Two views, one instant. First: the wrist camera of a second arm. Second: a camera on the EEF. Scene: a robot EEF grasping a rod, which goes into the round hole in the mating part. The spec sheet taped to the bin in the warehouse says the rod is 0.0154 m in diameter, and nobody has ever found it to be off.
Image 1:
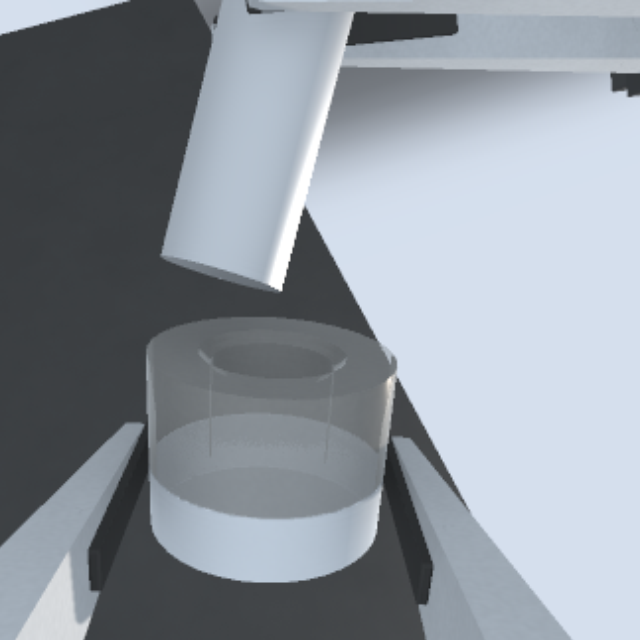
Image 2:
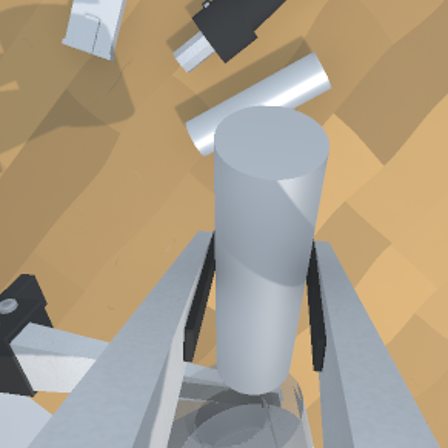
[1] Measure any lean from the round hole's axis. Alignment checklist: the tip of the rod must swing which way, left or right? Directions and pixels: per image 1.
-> right
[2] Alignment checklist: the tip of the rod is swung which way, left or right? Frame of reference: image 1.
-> left
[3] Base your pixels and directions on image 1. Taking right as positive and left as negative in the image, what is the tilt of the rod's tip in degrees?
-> -13°
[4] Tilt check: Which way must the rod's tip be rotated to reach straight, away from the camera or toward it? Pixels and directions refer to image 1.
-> The tip must be rotated 18° away from the camera.
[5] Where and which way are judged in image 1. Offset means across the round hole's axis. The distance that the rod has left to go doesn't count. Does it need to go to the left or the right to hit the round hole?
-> right
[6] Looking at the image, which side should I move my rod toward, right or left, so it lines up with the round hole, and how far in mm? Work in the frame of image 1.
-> Right, 6.8 mm
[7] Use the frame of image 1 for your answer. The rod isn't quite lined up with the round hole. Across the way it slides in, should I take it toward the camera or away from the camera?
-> toward
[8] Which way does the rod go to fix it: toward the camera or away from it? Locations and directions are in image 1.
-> Toward the camera, 5.0 mm.
